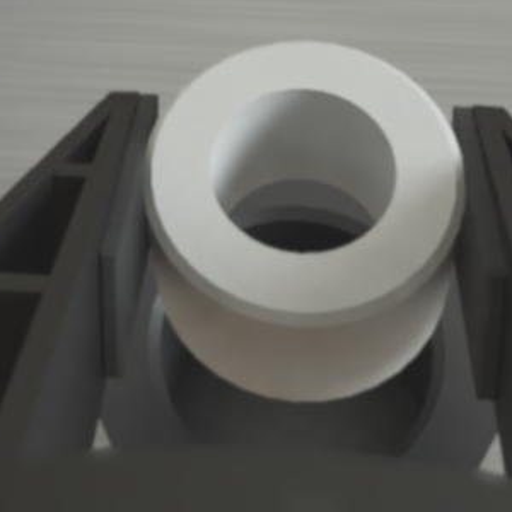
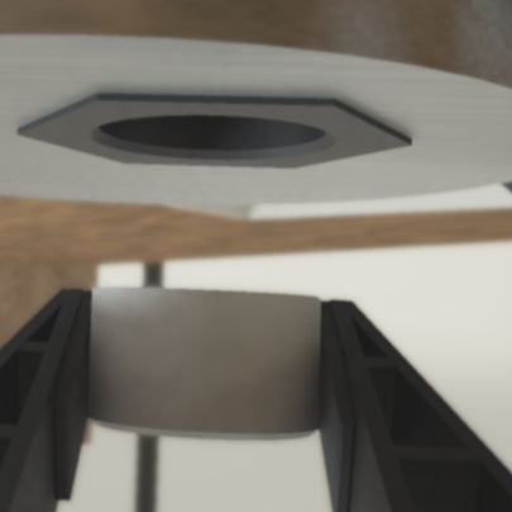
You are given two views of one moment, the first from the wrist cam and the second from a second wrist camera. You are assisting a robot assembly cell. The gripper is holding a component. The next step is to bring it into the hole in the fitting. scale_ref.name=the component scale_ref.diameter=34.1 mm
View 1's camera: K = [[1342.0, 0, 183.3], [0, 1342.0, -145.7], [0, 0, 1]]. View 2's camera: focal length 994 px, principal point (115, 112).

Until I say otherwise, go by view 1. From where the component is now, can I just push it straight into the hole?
Yes. It's lined up and straight, so slide it straight in.
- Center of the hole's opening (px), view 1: (295, 339)
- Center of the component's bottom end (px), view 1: (300, 254)
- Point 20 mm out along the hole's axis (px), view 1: (296, 266)
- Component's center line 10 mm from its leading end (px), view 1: (301, 211)
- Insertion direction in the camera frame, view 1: [0.05, 0.69, 0.72]
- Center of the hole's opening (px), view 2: (211, 140)
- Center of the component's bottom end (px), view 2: (205, 292)
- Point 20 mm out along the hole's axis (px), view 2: (208, 270)
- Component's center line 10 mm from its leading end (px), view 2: (203, 360)
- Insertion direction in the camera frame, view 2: [0.04, -0.98, 0.20]
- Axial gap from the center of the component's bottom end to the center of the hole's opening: 23.4 mm
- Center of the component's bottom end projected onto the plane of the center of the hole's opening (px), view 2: (208, 139)
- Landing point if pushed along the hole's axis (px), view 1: (298, 340)
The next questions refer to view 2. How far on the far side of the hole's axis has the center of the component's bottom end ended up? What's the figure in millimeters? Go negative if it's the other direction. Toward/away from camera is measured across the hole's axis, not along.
-0.1
